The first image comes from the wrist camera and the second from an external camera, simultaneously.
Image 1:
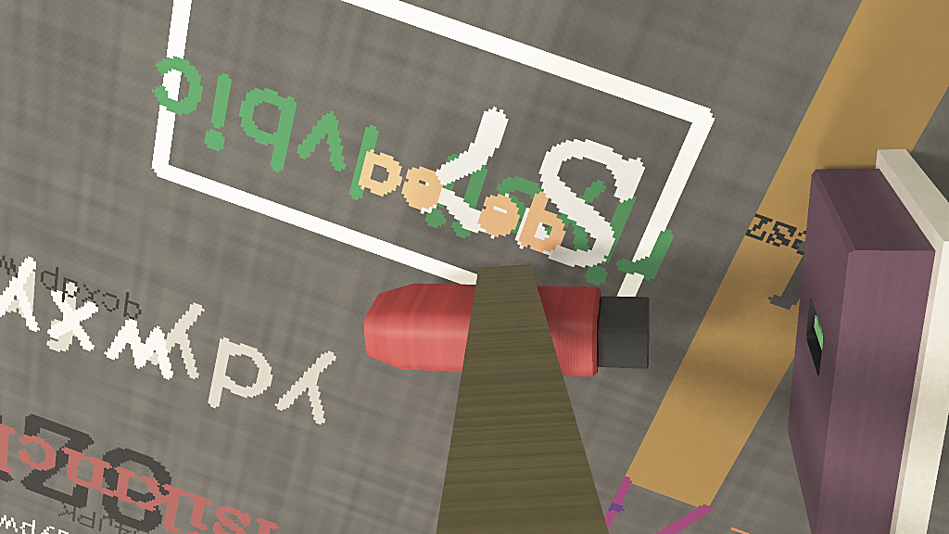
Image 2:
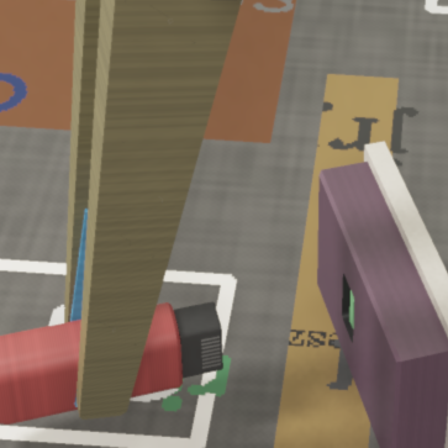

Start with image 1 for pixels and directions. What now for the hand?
It's lined up and straight, so push it straight in.
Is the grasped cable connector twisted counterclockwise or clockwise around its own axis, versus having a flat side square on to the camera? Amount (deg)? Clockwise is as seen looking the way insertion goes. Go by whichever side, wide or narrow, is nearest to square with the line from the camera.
Clockwise, 30 degrees
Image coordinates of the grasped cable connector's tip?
(648, 332)
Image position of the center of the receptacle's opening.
(814, 336)
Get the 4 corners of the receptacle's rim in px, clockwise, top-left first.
(810, 295), (823, 334), (818, 379), (805, 337)
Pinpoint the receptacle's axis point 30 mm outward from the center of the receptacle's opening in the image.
(620, 331)
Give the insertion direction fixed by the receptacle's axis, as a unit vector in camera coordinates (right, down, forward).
[0.98, 0.01, -0.19]
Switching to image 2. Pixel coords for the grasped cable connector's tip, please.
(218, 335)
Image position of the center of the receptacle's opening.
(347, 308)
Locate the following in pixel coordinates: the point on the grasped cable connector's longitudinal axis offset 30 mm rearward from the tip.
(58, 369)
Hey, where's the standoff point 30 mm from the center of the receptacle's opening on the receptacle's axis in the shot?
(195, 340)
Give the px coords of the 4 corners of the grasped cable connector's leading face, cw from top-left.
(213, 298), (222, 327), (223, 371), (215, 343)
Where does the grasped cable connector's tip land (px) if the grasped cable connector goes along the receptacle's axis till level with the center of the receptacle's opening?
(347, 308)
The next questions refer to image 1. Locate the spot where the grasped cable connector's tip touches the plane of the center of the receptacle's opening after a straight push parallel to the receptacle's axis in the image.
(814, 336)
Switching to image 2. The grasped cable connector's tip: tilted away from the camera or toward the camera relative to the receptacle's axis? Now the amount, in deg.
0 degrees
